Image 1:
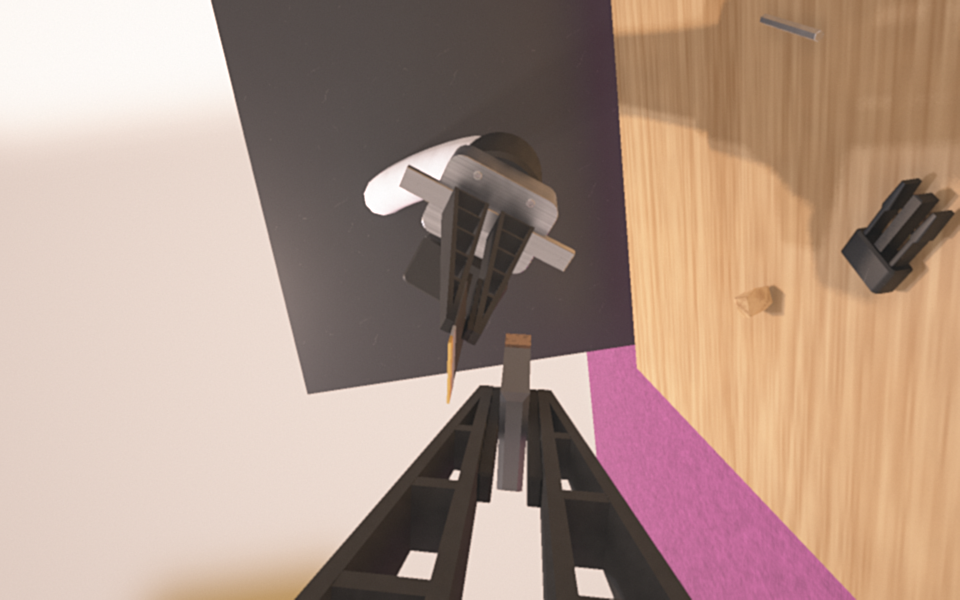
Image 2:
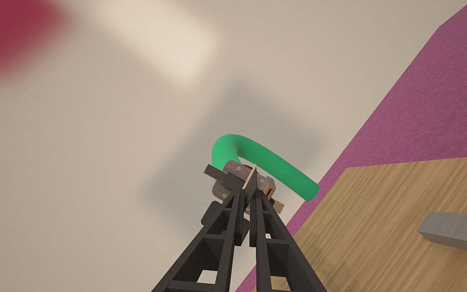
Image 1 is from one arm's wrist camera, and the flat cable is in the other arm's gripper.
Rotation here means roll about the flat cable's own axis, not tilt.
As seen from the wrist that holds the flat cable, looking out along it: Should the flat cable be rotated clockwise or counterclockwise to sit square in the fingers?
Counterclockwise

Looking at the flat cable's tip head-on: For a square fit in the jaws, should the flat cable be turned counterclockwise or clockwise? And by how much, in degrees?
Clockwise, 24°

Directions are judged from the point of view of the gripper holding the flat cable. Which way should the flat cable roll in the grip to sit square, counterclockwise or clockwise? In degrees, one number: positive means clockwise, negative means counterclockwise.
-24

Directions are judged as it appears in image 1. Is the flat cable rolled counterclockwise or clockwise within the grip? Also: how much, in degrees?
Counterclockwise, 24°
